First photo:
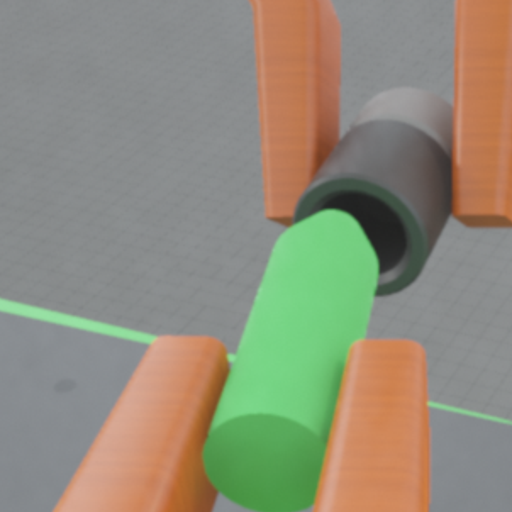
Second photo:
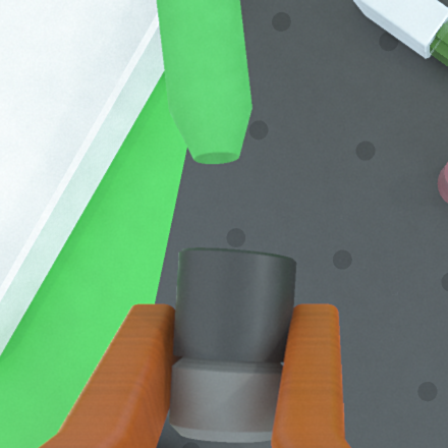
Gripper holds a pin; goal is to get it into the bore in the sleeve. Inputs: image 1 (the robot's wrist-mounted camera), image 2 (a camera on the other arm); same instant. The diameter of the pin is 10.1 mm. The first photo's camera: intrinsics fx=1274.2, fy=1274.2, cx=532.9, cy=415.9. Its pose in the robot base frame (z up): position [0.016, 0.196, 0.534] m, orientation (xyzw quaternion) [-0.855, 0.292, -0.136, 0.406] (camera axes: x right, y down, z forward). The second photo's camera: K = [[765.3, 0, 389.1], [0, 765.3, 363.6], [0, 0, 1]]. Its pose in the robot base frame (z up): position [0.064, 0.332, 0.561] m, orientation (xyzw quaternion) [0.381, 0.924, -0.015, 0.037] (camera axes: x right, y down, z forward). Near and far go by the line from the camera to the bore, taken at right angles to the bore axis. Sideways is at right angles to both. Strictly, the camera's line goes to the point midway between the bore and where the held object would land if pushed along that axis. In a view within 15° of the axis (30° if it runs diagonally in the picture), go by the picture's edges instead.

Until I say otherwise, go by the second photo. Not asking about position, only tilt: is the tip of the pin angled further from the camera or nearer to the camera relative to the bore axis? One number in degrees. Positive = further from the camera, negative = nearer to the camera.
-3

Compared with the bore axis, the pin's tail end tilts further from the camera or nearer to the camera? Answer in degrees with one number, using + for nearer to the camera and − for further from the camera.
-3

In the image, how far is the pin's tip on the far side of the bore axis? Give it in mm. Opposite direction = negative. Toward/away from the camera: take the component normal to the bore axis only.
-6.1

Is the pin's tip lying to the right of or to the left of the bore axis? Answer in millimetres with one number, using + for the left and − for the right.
3.5

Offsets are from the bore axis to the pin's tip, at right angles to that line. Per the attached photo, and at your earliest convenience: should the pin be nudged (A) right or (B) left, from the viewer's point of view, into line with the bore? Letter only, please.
A

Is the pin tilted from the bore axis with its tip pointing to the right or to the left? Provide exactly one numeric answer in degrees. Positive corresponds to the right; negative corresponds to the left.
10

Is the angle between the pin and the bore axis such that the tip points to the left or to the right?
Right

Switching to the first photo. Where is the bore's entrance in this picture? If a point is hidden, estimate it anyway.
(358, 238)

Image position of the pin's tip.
(334, 235)

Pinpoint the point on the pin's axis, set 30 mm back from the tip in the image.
(281, 422)

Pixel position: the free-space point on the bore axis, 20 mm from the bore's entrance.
(296, 341)

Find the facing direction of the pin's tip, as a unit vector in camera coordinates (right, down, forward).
[0.02, -0.61, 0.79]

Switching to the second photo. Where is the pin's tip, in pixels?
(216, 158)

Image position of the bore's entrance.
(238, 255)

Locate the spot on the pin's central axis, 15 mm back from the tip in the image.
(202, 36)

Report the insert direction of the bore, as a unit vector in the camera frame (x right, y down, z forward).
[-0.07, 1.00, 0.03]

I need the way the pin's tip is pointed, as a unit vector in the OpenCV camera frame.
[0.11, 0.99, 0.02]

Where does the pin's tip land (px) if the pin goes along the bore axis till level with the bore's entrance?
(211, 248)

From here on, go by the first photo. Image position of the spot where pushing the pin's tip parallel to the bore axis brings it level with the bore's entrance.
(367, 183)
